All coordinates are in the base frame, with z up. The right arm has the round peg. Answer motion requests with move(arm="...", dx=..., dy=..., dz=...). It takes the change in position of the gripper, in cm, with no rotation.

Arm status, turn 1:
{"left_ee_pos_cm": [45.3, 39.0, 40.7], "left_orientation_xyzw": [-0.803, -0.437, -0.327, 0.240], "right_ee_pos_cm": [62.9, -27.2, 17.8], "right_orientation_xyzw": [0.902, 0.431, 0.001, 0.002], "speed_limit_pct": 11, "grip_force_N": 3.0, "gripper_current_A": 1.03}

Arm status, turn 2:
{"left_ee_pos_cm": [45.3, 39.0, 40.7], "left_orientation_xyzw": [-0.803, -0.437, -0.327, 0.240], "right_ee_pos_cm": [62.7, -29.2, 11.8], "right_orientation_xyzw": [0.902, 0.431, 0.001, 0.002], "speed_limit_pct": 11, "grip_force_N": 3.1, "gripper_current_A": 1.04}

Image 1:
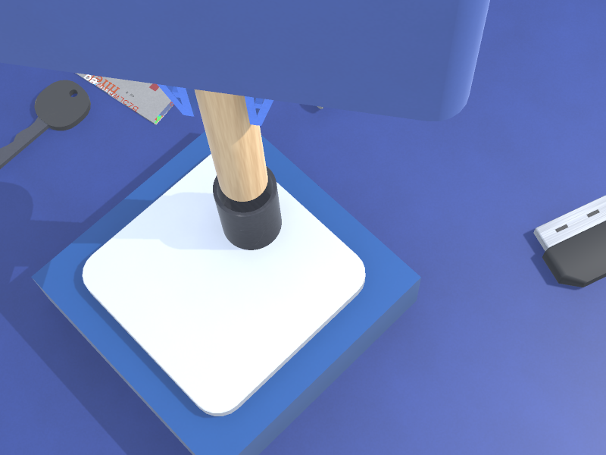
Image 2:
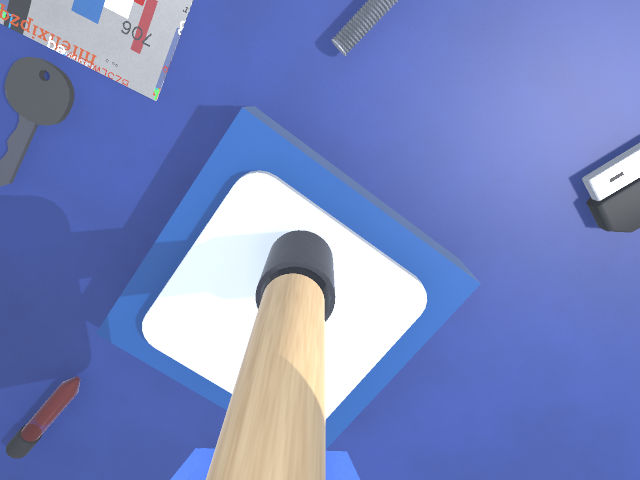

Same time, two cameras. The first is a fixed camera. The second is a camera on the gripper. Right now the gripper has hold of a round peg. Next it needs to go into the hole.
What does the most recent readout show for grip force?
3.1 N
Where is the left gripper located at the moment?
[45.3, 39.0, 40.7]
